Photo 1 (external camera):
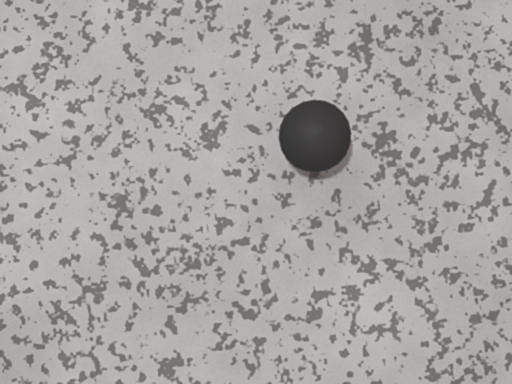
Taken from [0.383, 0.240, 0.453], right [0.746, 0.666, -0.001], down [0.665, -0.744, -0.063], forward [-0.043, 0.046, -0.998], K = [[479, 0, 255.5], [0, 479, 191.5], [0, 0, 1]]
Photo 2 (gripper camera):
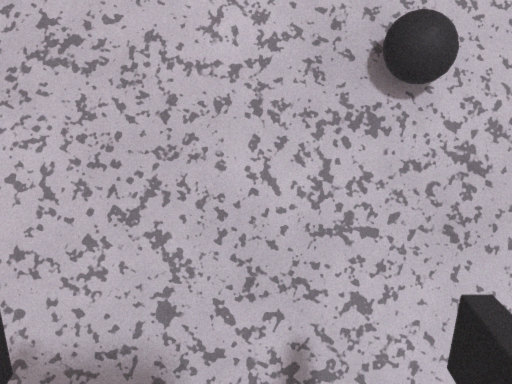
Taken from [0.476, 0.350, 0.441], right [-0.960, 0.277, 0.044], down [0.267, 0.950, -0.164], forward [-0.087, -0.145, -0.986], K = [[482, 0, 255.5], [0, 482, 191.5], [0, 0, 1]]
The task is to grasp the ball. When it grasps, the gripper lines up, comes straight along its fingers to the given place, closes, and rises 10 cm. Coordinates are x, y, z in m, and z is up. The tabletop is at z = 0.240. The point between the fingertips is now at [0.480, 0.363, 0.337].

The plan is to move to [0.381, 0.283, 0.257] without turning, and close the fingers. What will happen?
It's held firmly, and lifts cleanly.

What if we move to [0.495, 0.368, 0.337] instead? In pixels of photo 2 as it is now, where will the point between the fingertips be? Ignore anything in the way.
[171, 381]

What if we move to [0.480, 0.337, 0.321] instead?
[206, 224]

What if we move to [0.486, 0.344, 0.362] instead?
[165, 251]

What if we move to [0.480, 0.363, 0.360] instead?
[234, 353]

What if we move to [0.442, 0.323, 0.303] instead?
[320, 150]

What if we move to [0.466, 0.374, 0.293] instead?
[290, 340]

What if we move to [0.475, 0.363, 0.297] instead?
[249, 313]
